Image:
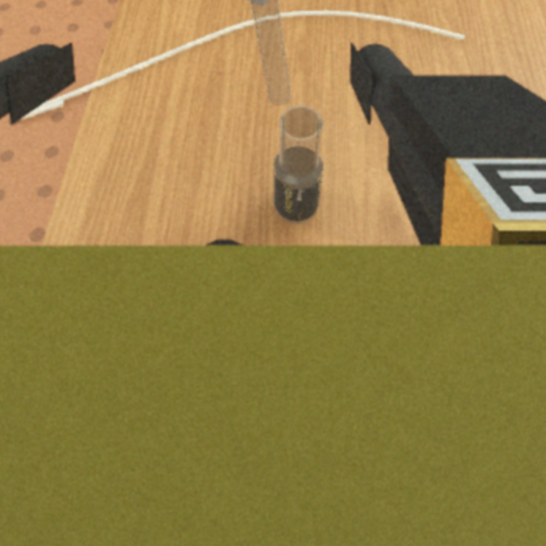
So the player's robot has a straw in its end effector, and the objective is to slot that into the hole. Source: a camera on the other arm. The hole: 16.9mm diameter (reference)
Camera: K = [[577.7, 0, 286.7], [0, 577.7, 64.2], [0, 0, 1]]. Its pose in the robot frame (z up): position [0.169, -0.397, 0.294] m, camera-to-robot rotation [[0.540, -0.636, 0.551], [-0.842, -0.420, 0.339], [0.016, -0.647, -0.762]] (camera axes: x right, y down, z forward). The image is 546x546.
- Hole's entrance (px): x=301, y=122
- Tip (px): x=280, y=96
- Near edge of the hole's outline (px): x=300, y=138
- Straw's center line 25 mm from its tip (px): x=273, y=58
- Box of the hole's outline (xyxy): [282, 107, 319, 138]
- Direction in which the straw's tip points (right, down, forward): [0.10, 0.67, 0.74]
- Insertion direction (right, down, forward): [-0.02, 0.65, 0.76]
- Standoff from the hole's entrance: 11.0 mm
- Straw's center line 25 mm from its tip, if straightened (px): x=280, y=60
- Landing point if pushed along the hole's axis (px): x=280, y=111

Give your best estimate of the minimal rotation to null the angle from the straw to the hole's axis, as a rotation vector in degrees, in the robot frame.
[7, 2, 0]

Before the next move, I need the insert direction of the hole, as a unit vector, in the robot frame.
[0.00, 0.00, -1.00]

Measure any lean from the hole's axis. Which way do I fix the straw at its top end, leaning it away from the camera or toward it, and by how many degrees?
Toward the camera, 2°

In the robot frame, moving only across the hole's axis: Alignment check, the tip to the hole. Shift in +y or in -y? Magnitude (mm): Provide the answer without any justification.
11.3 mm -y

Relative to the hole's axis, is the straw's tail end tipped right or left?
Left

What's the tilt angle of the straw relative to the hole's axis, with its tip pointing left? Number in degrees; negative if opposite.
-6

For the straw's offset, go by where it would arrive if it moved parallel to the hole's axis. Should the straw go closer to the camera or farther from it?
Closer

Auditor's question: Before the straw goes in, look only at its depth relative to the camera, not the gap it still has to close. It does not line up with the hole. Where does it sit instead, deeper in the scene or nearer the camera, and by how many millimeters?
Deeper in the scene, 5.7 mm
